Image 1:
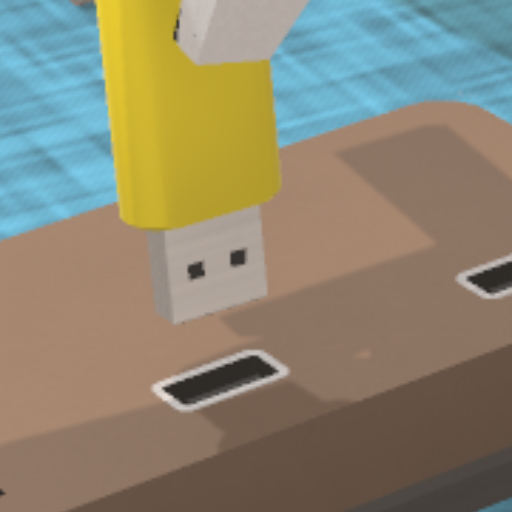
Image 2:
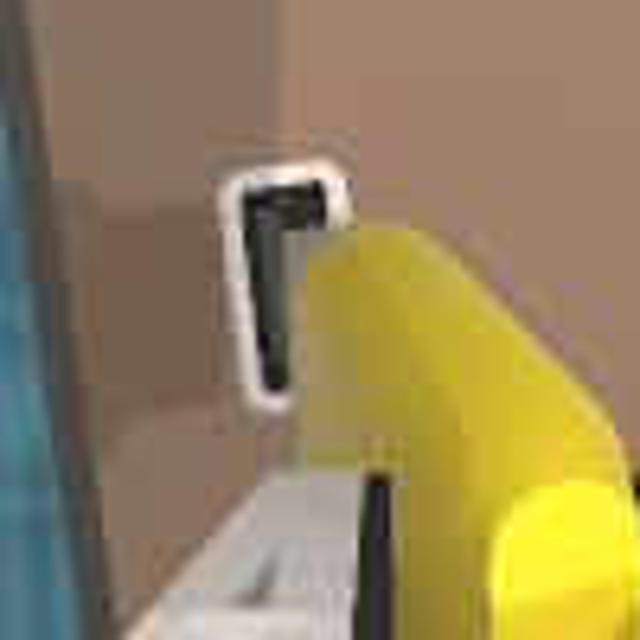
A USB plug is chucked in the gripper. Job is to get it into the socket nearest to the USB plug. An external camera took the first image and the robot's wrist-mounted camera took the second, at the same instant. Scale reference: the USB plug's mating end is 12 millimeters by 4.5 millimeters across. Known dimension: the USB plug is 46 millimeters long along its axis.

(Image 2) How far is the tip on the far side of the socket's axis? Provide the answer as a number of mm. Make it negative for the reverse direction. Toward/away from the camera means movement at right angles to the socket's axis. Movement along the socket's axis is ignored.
0

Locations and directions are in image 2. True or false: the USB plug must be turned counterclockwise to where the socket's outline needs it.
True

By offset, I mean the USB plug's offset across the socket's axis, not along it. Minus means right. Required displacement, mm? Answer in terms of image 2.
1 mm

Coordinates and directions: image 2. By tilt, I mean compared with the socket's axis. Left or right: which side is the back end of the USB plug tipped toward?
Right

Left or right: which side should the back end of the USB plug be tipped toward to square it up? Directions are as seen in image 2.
Left
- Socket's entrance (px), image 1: (220, 380)
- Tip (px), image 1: (212, 305)
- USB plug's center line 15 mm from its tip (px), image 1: (199, 179)
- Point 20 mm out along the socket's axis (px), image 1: (214, 220)
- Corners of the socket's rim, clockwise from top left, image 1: (160, 388), (254, 354), (280, 372), (186, 407)
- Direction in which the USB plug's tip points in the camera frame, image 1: [0.05, 0.87, 0.49]
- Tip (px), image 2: (325, 329)
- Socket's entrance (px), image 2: (293, 288)
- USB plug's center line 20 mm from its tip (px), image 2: (414, 443)
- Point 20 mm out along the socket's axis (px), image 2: (336, 397)
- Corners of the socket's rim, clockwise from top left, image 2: (236, 191), (325, 178), (349, 382), (263, 396)
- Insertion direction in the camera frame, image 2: [-0.18, -0.27, 0.94]
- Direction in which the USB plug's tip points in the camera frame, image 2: [-0.28, -0.26, 0.93]
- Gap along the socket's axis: 9 mm
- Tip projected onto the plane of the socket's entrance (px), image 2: (306, 282)
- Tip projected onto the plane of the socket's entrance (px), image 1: (215, 378)
